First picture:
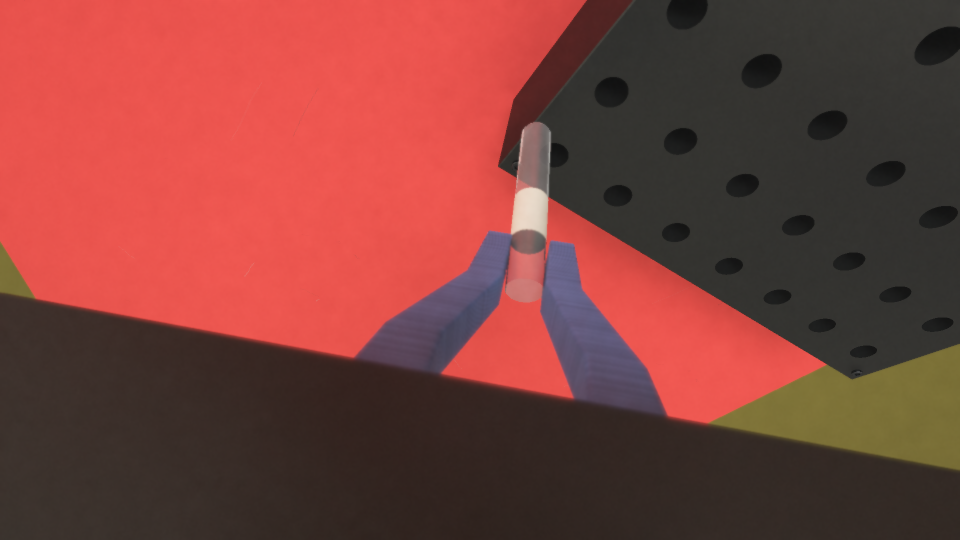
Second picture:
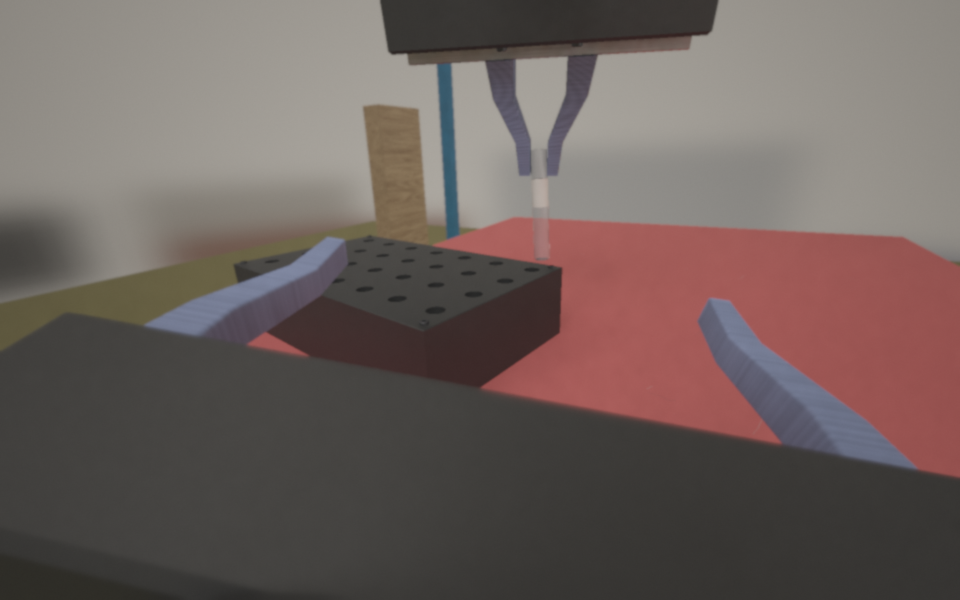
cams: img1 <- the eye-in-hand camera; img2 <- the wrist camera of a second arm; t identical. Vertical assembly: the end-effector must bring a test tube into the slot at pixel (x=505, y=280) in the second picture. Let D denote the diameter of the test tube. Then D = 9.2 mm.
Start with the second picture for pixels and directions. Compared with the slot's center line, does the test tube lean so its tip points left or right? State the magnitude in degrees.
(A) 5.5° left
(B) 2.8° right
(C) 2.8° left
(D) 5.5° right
B
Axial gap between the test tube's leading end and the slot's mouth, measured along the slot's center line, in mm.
11.3 mm
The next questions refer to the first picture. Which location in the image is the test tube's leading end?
(536, 133)
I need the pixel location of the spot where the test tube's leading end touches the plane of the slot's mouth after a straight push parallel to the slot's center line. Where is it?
(539, 114)
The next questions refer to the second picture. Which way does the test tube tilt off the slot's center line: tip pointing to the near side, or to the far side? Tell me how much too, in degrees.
1.2° to the near side
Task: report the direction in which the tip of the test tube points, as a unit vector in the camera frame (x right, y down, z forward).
[0.08, 0.95, 0.31]
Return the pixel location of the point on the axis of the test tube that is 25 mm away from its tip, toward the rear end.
(540, 217)
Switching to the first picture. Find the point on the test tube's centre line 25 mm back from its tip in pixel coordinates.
(532, 185)
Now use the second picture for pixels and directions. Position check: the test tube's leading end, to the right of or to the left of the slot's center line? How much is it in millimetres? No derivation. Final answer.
22.0 mm right
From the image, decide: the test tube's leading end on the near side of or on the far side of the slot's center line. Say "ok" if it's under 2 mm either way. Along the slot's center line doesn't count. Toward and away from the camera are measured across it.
Far side
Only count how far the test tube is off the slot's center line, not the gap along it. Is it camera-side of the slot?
No.
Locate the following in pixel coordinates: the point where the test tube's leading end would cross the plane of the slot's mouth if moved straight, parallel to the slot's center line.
(541, 276)
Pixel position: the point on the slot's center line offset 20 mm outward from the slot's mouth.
(504, 248)
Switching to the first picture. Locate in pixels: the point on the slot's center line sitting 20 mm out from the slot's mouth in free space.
(611, 128)
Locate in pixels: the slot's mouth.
(611, 92)
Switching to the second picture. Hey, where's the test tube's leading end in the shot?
(541, 259)
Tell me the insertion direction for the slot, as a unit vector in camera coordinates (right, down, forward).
[0.03, 0.94, 0.33]
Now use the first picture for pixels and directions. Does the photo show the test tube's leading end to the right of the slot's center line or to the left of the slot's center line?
Left
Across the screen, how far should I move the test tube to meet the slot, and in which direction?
22.2 mm to the right
